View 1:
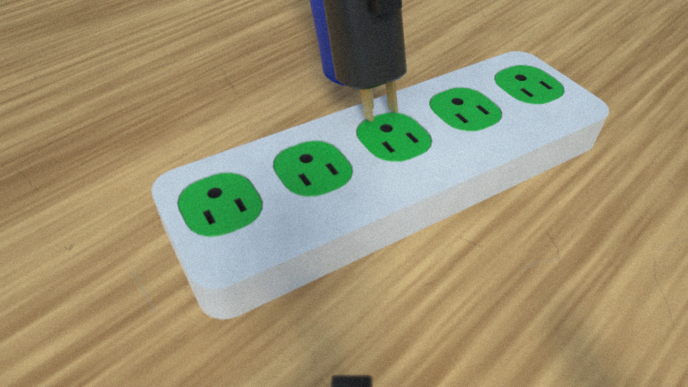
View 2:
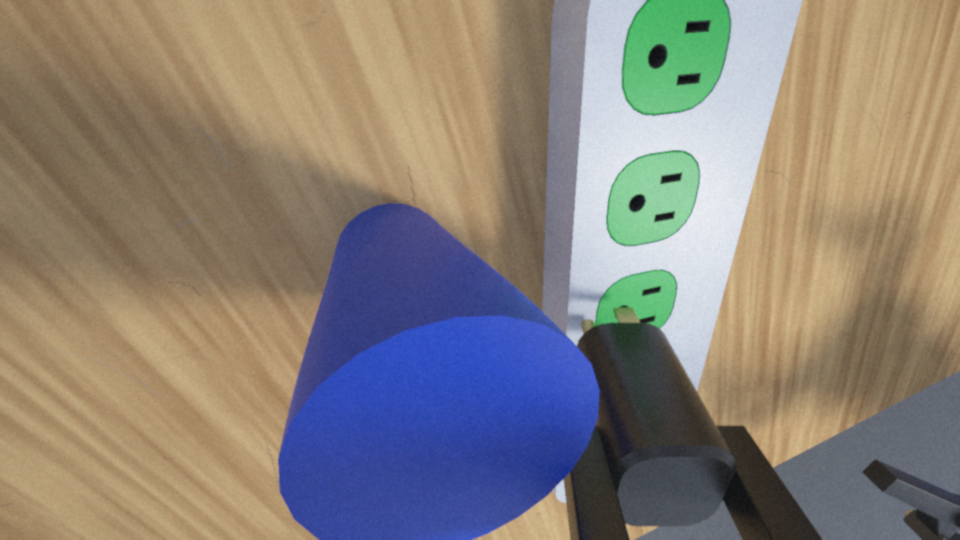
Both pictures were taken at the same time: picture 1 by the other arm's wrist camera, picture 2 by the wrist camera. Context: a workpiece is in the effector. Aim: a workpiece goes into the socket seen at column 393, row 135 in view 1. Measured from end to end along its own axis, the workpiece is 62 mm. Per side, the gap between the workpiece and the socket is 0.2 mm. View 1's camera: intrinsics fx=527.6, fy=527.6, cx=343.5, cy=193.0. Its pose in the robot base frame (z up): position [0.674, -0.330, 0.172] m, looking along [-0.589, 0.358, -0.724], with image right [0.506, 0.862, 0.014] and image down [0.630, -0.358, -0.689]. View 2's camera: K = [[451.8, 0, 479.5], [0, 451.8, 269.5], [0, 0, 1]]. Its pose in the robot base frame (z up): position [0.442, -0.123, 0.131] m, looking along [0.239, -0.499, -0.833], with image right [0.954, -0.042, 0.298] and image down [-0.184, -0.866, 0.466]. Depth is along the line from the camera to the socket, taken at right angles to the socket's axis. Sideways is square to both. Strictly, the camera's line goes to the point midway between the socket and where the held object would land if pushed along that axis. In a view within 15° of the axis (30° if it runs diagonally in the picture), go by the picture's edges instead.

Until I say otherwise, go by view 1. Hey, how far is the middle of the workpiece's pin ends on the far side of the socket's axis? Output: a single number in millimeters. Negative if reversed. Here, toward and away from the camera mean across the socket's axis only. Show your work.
View 1: tip at [375, 112], socket at [393, 135]
View 2: tip at [604, 323], socket at [636, 308]
Let g be the gap along the axis, d the offset away from view 1's camera, and s the offset to the right in view 1
s ≈ -9.1 mm
In view 1 it looks 9.8 mm out along the axis: 0.77 g + 0.64 d + 0.02 s = 9.8
In view 2 it looks -3.8 mm out along the axis: 0.76 g - 0.64 d - 0.11 s = -3.8
Solving: g = 3.4 mm, d = 11.5 mm
So: 11.5

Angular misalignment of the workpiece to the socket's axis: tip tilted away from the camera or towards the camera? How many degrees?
14 degrees towards

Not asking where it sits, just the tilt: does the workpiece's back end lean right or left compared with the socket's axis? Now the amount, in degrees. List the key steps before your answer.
Tip at [375, 112]
30 mm back along its center line: [367, 47]
If it were straight, that would be at [379, 54]
The difference has a component of 13.2 px left
At about 2.37 px/mm, that's 13.2 / 2.37 = 5.6 mm
Its back end leans asin(5.6 / 30) = 11° that way, so its tip points right
So: 11 degrees left
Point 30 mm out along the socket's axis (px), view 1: [399, 78]
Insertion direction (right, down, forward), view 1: [-0.01, 0.69, 0.72]
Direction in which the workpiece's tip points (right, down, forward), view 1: [0.15, 0.84, 0.52]
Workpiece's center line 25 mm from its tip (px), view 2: [624, 375]
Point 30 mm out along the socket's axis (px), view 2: [695, 362]
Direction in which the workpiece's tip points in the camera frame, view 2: [0.00, -0.51, 0.86]
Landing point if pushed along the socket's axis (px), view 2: [599, 318]
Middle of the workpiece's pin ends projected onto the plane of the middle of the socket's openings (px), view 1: [375, 117]

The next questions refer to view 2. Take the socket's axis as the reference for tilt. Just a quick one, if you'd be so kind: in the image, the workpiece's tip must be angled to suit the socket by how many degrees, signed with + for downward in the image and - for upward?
+13°

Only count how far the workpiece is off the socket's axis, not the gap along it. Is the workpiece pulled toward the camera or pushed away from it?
pulled

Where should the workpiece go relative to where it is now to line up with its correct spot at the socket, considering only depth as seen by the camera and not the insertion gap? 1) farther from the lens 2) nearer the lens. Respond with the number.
1
